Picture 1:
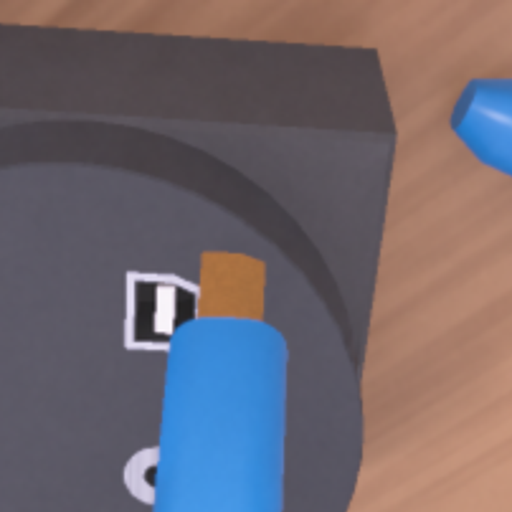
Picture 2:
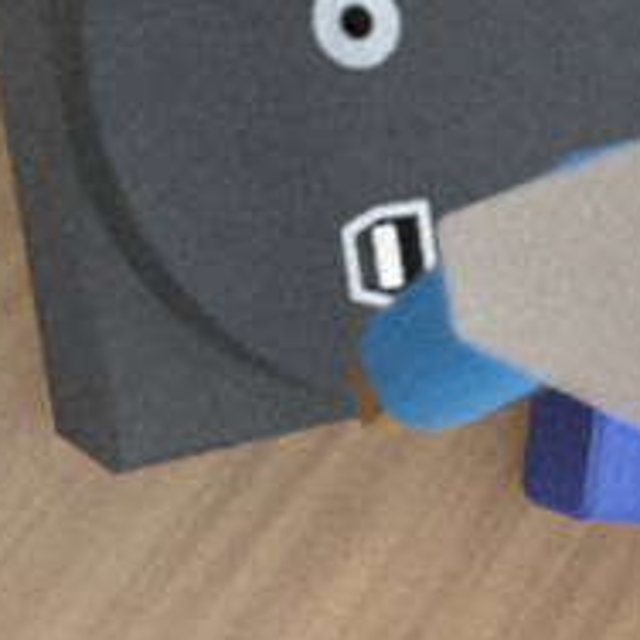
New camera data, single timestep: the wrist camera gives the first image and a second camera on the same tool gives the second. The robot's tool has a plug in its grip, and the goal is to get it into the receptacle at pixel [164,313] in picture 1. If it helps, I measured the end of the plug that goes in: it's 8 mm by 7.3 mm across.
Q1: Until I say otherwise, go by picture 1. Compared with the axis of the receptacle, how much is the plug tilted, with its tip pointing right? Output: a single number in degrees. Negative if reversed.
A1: 1
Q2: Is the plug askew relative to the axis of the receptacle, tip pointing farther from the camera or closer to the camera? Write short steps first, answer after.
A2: If it were straight, the plug would be seen about 25° from end-on
It's seen about 43° from end-on
Its tail end leans 43 - 25 = 18° farther from the camera, so its tip points closer to the camera
Answer: Closer
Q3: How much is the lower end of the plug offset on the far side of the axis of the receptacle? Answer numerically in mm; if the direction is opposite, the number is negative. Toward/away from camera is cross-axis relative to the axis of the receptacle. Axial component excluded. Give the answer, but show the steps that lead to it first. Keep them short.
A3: Picture 1: tip at (233, 277), receptacle at (164, 313)
Picture 2: tip at (387, 392), receptacle at (391, 256)
Let g be the gap along the axis, d the offset away from picture 1's camera, and s the offset to the right in picture 1
s ≈ 8.1 mm
In picture 1 it looks -5.0 mm out along the axis: 0.44 g + 0.89 d - 0.05 s = -5.0
In picture 2 it looks 13.1 mm across the axis (down is positive): -0.99 d + 0.15 s = 13.1
Solving: g = 13.8 mm, d = -12.0 mm
Answer: -12.0
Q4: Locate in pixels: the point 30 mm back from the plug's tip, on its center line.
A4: (219, 478)
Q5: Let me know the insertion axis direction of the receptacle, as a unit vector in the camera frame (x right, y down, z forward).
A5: [0.03, -0.62, 0.78]
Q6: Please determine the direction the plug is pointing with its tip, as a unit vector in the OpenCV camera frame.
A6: [0.06, -0.84, 0.54]
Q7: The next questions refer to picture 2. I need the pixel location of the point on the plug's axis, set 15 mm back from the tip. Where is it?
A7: (446, 353)
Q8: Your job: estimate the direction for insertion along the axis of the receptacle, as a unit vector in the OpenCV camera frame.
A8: [-0.50, 0.00, 0.86]
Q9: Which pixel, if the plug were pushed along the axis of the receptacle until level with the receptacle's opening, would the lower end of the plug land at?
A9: (335, 379)
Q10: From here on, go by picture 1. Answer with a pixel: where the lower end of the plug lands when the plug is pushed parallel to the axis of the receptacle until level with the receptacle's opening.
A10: (234, 229)
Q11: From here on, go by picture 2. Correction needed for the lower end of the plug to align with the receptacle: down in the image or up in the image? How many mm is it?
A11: Up, 13.8 mm
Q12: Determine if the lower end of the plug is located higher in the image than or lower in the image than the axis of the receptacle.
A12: Lower
